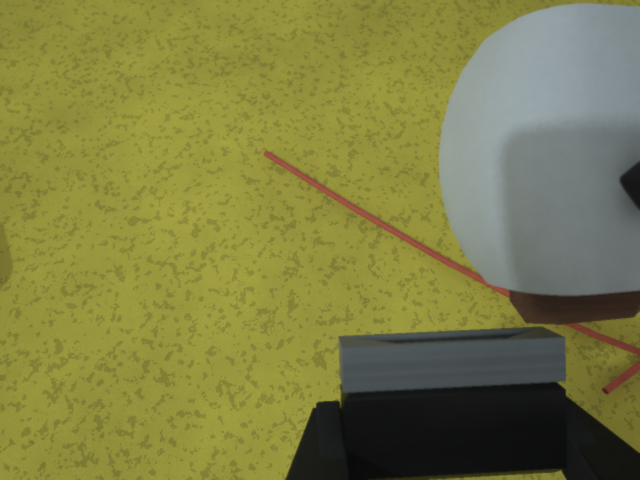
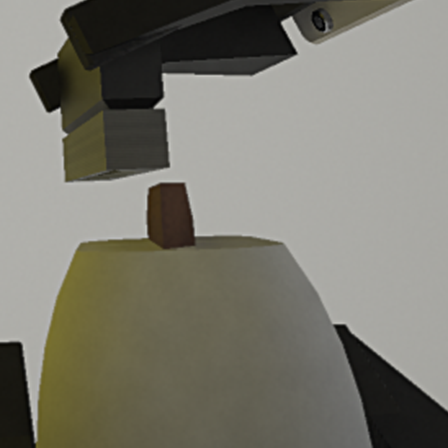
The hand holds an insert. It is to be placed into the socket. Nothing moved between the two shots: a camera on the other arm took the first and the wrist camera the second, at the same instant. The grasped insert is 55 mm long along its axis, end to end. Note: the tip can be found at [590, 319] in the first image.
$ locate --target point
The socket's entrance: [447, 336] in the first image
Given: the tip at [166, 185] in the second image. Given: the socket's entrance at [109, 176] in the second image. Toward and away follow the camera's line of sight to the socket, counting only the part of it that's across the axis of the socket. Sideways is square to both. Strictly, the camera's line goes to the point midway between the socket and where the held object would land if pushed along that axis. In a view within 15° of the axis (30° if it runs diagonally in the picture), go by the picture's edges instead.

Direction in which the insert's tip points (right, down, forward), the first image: [0.04, 1.00, 0.05]

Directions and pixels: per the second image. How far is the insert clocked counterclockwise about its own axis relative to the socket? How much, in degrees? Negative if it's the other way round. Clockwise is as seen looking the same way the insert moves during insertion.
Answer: 11
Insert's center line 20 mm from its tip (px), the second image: [178, 341]
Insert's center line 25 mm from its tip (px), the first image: [589, 190]
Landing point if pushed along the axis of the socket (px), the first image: [590, 332]
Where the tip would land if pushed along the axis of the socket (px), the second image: [164, 165]
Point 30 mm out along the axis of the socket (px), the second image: [121, 363]

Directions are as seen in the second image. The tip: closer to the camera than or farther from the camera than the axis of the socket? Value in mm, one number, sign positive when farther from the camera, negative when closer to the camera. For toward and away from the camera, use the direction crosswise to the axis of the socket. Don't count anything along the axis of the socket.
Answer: -27
